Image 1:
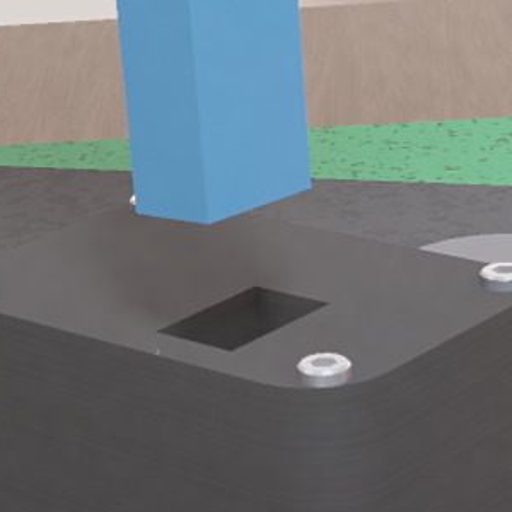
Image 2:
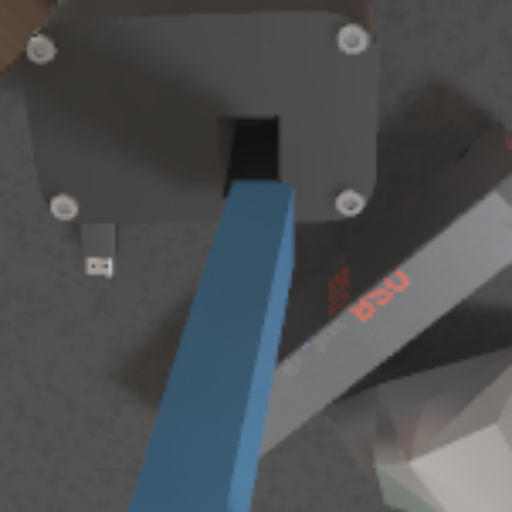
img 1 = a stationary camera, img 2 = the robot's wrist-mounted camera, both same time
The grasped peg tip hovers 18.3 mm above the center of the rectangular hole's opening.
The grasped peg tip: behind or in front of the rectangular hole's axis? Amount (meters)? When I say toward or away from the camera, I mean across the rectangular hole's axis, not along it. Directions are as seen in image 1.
0.0073 m in front
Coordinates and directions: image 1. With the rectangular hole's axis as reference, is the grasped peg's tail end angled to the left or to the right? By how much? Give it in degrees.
1° left
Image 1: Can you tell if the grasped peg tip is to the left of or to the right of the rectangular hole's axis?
Left
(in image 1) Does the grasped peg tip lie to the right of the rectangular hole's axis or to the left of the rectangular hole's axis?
Left
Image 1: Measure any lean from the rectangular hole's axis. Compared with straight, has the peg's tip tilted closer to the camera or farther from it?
Closer to the camera.
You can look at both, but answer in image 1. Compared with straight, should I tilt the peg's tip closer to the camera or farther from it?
Farther from the camera.
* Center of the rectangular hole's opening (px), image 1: [243, 317]
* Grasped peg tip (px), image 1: [224, 200]
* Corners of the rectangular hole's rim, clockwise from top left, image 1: [155, 331], [255, 285], [330, 303], [231, 351]
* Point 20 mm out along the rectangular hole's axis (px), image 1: [233, 169]
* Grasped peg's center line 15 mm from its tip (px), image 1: [214, 79]
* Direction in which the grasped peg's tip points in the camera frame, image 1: [0.09, 0.94, 0.33]
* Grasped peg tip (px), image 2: [264, 223]
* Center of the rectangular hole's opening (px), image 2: [249, 158]
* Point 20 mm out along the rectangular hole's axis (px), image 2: [243, 200]
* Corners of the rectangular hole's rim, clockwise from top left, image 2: [217, 116], [278, 116], [280, 198], [222, 198]
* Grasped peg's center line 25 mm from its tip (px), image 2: [248, 284]
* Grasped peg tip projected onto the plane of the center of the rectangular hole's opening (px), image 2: [268, 183]
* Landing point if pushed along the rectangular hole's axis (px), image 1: [234, 338]
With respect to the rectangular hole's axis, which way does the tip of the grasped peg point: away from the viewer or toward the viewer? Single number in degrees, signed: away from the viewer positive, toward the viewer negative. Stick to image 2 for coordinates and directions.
+2
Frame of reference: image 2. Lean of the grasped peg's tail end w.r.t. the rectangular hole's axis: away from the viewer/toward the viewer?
Toward
